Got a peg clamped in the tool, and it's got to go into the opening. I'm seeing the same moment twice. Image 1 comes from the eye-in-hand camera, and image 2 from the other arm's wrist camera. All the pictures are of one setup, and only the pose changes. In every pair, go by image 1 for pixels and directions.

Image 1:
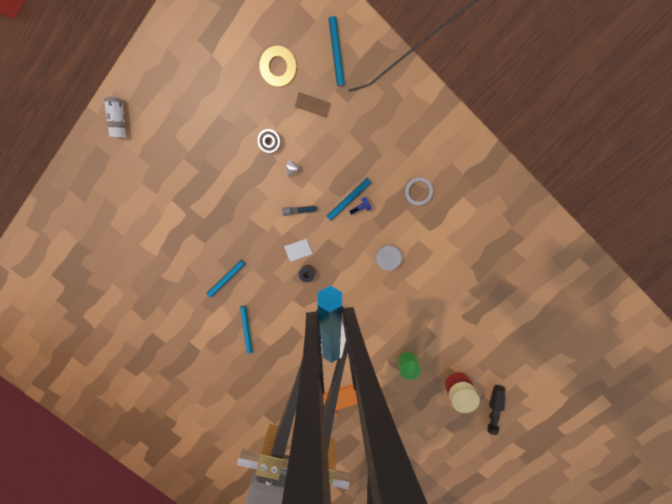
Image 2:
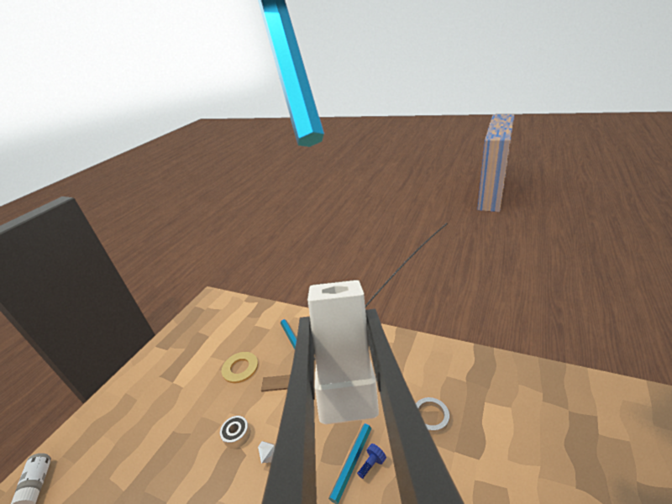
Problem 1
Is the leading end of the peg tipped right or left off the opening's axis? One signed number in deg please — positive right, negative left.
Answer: 4.3
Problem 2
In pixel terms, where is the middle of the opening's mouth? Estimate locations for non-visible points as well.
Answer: (330, 339)
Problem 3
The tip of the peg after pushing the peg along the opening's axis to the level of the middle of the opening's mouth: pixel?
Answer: (325, 344)
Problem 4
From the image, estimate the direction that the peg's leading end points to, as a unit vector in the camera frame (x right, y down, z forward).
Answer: [-0.01, 0.49, 0.87]

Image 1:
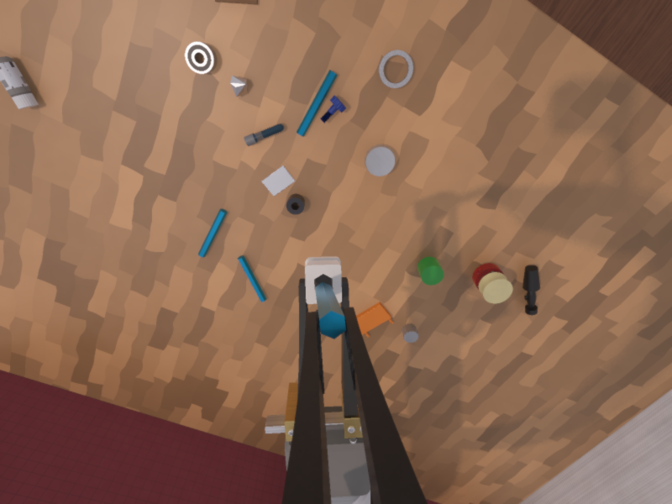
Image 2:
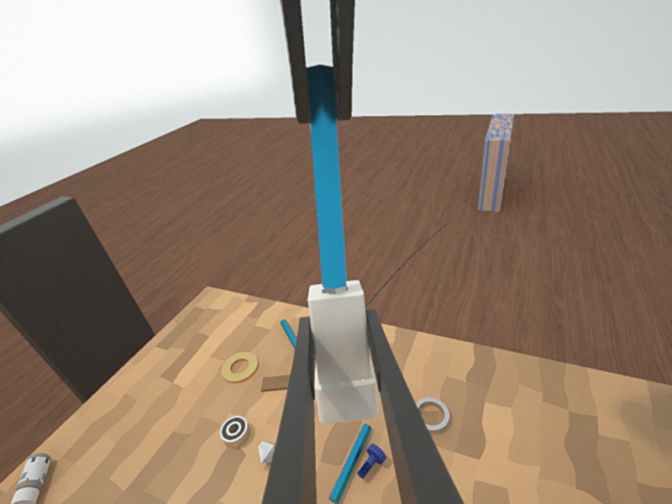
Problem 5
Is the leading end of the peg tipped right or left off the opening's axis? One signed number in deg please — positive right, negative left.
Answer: -2.3
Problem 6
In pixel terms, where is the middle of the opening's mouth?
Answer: (323, 284)
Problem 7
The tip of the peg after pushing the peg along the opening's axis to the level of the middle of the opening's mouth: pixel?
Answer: (323, 290)
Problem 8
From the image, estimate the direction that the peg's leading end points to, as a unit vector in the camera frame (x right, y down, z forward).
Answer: [-0.09, -0.07, 0.99]

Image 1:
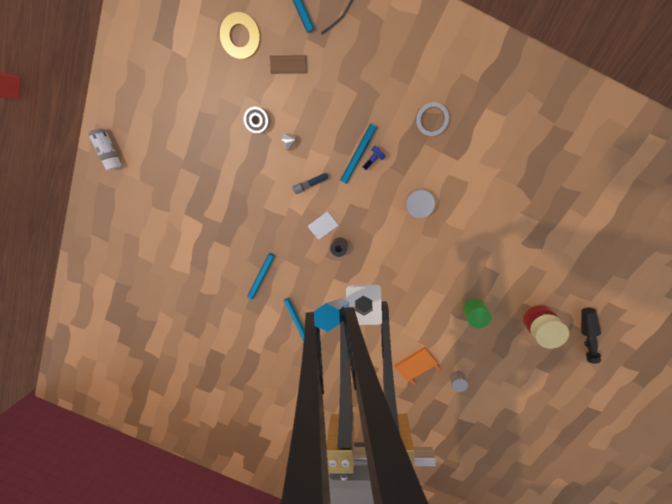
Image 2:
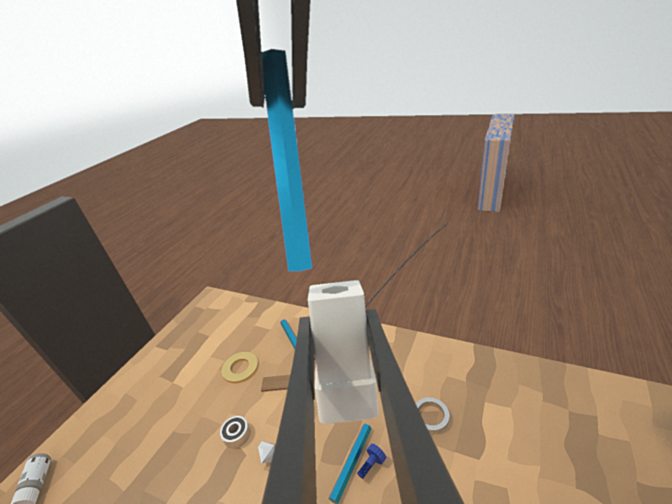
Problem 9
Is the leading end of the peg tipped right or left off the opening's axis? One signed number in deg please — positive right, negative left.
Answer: 0.0
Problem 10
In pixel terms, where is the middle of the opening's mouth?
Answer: (363, 305)
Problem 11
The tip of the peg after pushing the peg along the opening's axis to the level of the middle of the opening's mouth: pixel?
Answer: (342, 306)
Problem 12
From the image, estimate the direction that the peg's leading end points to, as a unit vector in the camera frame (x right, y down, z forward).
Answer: [0.08, 0.08, 0.99]

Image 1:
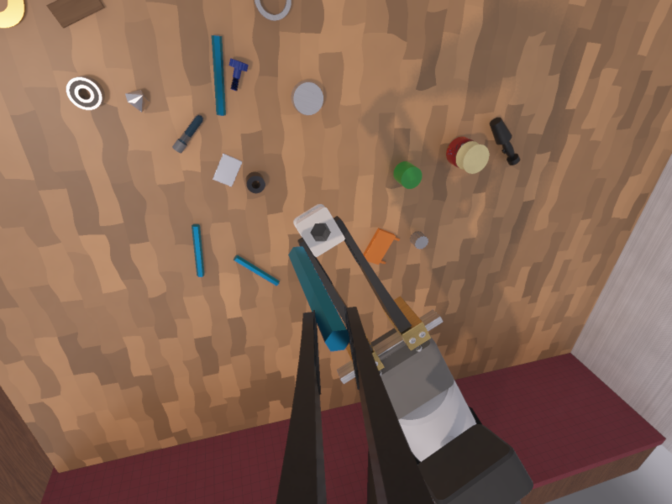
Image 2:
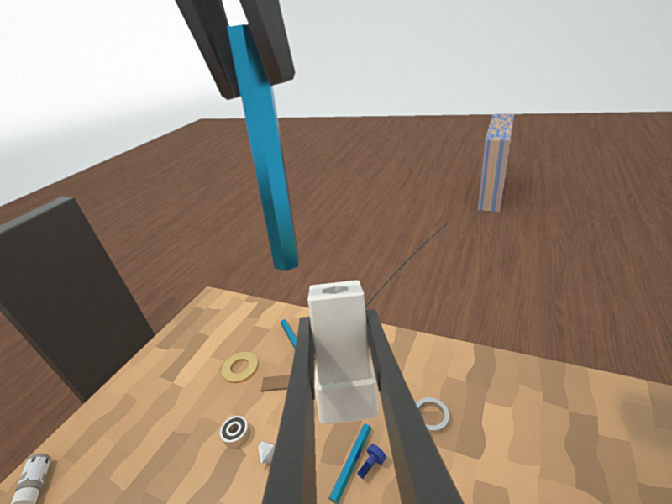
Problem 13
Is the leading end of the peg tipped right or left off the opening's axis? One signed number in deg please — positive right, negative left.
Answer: -10.2
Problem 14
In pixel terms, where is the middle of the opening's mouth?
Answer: (320, 232)
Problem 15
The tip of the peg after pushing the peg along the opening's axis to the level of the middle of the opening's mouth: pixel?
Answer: (297, 251)
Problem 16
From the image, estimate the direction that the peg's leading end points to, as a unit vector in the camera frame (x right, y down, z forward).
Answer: [-0.29, -0.42, 0.86]
